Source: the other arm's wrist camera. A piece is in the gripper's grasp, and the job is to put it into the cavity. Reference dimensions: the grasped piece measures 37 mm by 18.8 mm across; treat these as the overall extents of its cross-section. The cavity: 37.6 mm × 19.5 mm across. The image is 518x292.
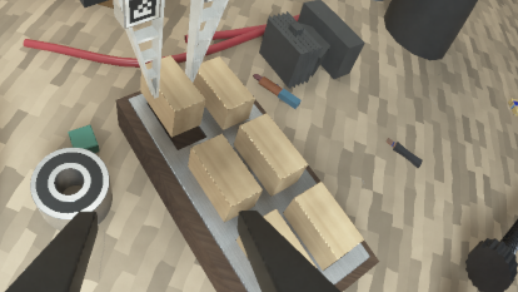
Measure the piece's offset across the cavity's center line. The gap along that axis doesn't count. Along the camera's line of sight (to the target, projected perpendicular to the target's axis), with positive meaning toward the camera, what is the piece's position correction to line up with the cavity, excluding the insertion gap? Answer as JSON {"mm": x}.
{"mm": 4.7}
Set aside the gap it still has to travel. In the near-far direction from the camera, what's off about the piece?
It's too far from the camera.
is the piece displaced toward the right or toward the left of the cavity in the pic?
toward the left
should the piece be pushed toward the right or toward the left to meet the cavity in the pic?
toward the right
